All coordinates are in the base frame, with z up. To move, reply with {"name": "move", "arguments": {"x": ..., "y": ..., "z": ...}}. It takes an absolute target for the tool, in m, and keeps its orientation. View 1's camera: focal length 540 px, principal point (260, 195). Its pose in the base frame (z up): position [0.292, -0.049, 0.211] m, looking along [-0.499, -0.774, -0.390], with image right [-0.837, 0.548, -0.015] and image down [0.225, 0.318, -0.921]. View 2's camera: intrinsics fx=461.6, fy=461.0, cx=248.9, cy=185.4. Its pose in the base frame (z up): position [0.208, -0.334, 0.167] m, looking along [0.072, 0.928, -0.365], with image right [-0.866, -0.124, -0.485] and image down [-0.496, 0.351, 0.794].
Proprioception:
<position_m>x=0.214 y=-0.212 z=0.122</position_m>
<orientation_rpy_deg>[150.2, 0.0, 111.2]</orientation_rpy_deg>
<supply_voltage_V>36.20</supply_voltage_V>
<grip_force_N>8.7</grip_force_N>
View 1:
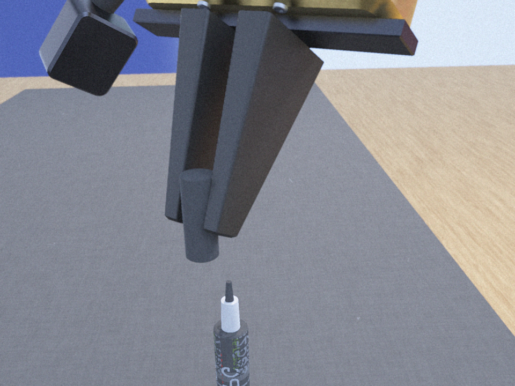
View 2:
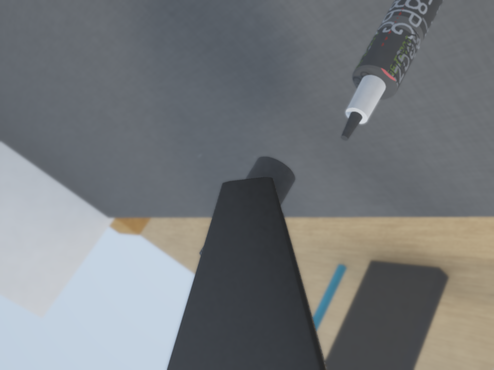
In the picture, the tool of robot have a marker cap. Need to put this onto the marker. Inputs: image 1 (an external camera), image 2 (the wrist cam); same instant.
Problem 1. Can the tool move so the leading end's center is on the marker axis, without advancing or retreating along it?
{"name": "move", "arguments": {"x": 0.201, "y": -0.216, "z": 0.122}}

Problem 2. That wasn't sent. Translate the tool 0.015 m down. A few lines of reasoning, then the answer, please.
Now at x=0.214 y=-0.212 z=0.122
Move by x=0.000 y=0.000 z=-0.015
x: 0.214 + 0.000 = 0.214
y: -0.212 + 0.000 = -0.212
z: 0.122 - 0.015 = 0.107
=> {"name": "move", "arguments": {"x": 0.214, "y": -0.212, "z": 0.107}}
